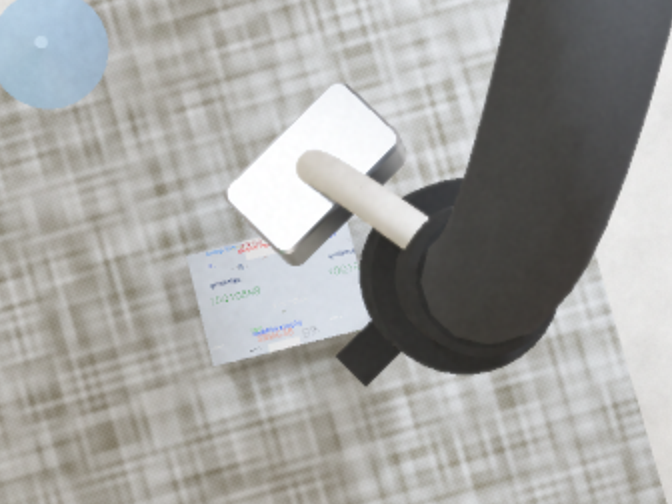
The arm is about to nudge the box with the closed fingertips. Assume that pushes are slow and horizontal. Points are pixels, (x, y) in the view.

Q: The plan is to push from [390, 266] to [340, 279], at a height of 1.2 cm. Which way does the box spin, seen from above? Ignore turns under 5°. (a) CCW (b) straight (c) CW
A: b
